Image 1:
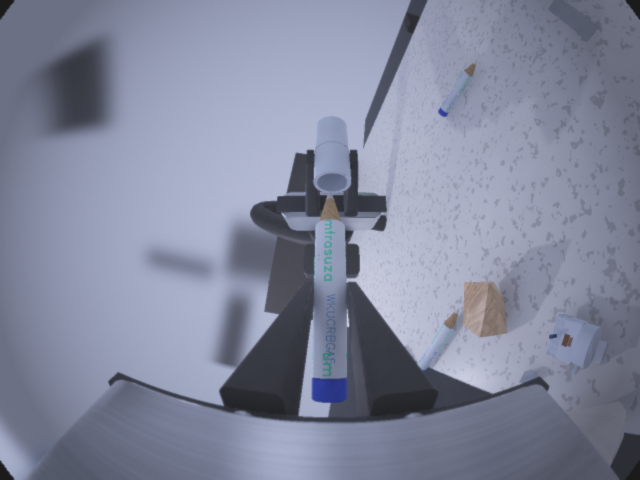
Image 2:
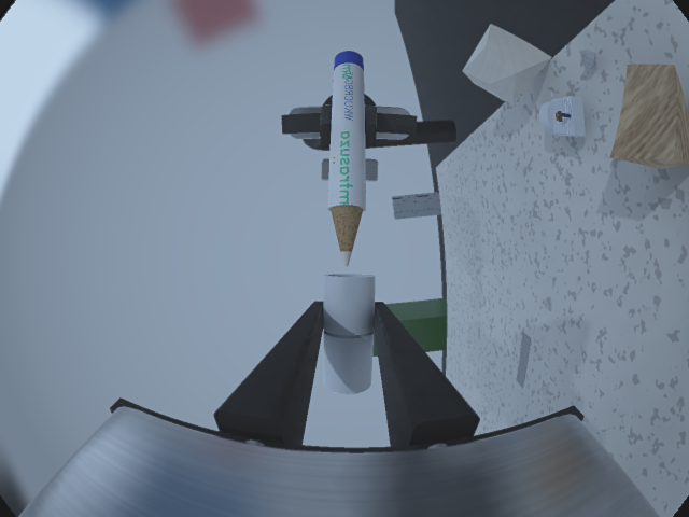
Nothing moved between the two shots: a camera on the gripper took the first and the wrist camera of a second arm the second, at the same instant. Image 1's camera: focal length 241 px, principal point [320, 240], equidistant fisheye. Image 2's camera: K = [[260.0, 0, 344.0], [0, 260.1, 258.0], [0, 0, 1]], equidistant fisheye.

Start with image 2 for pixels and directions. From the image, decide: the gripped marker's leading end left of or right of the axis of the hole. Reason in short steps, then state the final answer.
Leading end at [346, 266], hole at [349, 275]
Gap along the axis ≈ 4.6 mm
Pushed straight in, it lands at [345, 276]
Its miss has a component of 3.5 px left
Scale that way ≈ 2.03 px/mm
Offset = 3.5 / 2.03 = 1.7 mm
Answer: Left

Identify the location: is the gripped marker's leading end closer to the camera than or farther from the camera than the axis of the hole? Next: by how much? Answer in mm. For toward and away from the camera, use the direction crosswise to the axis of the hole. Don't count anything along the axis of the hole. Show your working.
Image 2: leading end at [346, 266], hole at [349, 275]
Image 1: leading end at [330, 192], hole at [332, 182]
Let g be the gap along the axis, d the offset away from image 2's camera, and s the offset to the right in image 2
s ≈ -1.7 mm
In image 2 it looks 4.2 mm out along the axis: 1.0 g + 0.07 d = 4.2
In image 1 it looks 6.8 mm out along the axis: 0.8 g - 0.6 d = 6.8
Solving: g = 4.6 mm, d = -5.2 mm
Answer: 5.2 mm closer

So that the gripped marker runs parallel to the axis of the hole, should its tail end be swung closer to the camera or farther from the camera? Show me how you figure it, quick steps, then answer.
If it were straight, the gripped marker would be seen about 88° from end-on
It's seen about 92° from end-on
Its tail end leans 92 - 88 = 4° farther from the camera, so its leading end points closer to the camera
Answer: Closer
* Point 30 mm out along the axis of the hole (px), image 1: [332, 220]
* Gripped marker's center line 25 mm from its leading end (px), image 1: [330, 222]
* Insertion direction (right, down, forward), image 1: [0.02, -0.92, 0.39]
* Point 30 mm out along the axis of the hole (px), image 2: [350, 215]
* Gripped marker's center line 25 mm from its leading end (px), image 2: [346, 215]
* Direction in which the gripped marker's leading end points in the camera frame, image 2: [-0.02, 1.00, -0.06]
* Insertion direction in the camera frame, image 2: [-0.01, 1.00, 0.00]
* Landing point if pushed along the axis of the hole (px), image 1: [329, 187]

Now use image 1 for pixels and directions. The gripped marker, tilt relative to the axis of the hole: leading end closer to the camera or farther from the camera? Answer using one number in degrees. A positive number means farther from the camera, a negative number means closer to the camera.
4
